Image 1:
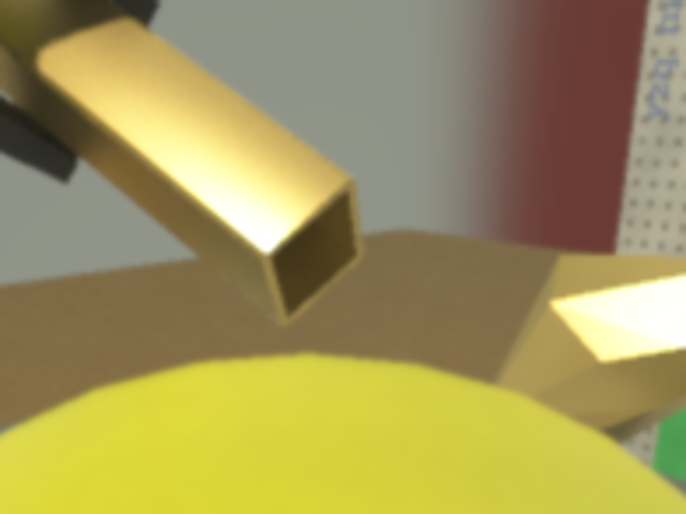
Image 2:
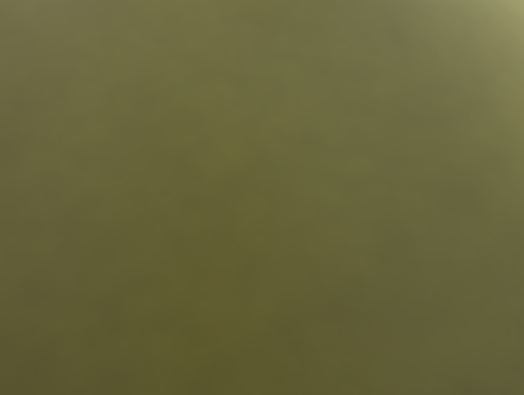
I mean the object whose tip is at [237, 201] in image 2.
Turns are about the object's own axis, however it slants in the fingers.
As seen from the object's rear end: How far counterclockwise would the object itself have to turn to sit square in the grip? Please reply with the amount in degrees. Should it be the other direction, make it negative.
-30.4

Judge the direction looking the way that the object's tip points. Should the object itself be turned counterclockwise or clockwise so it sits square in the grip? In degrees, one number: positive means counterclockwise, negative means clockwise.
-30.4

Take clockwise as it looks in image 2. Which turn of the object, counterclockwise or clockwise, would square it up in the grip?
clockwise

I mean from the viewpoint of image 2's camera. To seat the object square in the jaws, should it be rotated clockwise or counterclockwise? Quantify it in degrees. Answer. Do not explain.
clockwise, 30.4 degrees
